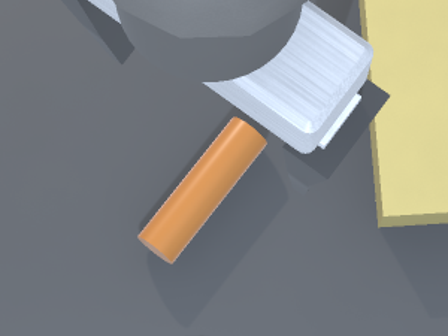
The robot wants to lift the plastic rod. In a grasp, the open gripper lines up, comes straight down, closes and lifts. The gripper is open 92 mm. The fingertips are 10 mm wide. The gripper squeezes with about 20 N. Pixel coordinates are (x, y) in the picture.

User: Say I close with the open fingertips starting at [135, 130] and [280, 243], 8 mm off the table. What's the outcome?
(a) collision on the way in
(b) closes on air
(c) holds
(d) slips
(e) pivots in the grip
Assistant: c
